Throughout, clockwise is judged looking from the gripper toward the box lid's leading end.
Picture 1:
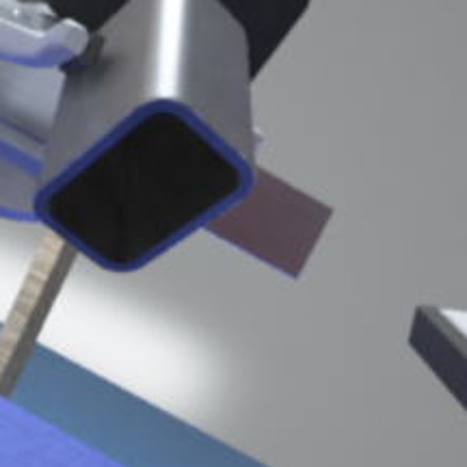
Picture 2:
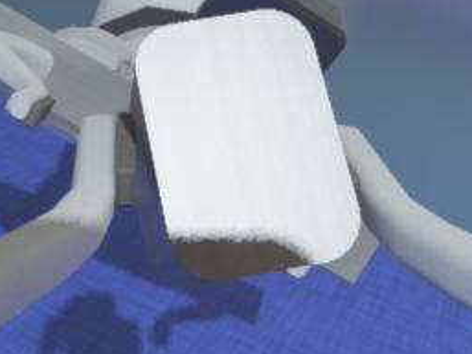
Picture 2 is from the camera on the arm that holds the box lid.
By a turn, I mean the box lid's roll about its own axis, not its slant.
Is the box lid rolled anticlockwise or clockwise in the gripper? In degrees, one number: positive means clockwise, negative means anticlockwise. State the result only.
-12
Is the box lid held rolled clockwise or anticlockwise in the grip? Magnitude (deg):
anticlockwise, 12°
